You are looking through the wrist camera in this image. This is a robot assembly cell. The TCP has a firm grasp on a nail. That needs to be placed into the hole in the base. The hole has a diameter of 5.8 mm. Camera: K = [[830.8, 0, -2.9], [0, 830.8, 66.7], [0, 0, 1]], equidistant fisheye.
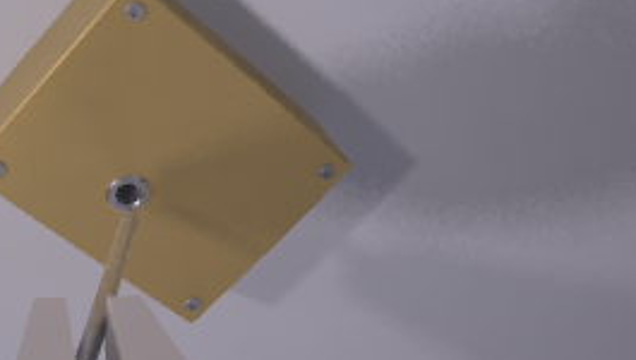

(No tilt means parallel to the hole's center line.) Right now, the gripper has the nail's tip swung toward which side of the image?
Right
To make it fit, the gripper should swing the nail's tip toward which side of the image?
Left
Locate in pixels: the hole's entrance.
(128, 195)
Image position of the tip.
(133, 207)
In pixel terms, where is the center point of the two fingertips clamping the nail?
(85, 319)
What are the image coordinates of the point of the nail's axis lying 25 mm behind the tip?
(114, 268)
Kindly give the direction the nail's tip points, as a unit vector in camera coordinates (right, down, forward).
[0.30, -0.36, 0.88]
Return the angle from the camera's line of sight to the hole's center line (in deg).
30.6
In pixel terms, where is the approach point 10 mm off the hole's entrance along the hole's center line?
(134, 217)
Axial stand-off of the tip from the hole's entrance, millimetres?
6.3 mm
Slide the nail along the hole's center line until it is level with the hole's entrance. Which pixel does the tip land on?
(130, 194)
